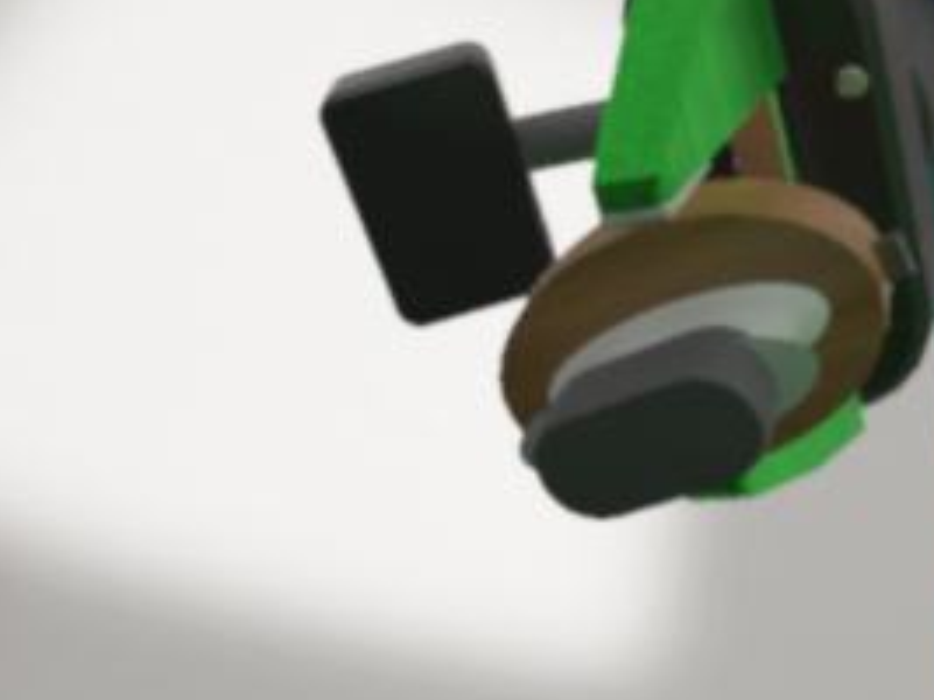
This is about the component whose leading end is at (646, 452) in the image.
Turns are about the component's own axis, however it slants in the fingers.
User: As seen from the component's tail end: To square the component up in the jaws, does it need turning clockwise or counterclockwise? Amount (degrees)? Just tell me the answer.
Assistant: 12° counterclockwise
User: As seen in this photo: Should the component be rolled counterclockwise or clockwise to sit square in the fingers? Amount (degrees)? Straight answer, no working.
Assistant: 12° clockwise
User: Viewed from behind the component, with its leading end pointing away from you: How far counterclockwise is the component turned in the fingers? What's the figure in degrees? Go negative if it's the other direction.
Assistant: -12
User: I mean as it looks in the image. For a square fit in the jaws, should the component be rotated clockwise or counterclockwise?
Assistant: Clockwise
